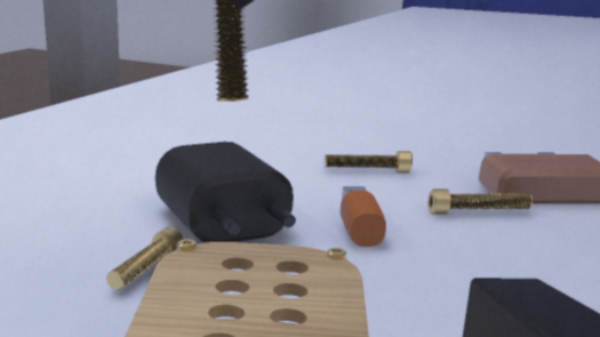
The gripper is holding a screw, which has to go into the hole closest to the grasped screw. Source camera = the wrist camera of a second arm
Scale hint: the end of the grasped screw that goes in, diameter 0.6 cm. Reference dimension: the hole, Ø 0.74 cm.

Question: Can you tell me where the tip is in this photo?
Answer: [232, 99]
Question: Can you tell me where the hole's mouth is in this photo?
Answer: [226, 312]
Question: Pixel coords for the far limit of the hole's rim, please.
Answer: [226, 304]
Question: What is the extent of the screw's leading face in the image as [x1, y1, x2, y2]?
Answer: [216, 97, 248, 102]
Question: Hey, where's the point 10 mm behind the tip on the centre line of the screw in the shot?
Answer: [230, 39]
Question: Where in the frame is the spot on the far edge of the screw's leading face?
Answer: [232, 97]
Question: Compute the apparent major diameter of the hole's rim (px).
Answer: 37 px
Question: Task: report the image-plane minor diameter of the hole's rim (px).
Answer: 17 px
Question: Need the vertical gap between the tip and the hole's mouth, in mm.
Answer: 42.0 mm
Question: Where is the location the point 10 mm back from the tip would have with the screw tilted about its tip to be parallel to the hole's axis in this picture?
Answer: [234, 40]
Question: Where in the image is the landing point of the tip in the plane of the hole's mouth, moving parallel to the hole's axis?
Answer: [226, 312]
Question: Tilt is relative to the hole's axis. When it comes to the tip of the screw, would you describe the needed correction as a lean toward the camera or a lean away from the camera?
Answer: Away
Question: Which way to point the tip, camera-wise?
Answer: Away from the camera.
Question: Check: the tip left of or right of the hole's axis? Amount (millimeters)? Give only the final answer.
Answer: 0.0 mm
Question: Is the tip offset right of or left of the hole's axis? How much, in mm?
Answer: 0.0 mm
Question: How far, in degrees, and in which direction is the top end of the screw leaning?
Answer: 4° to the left
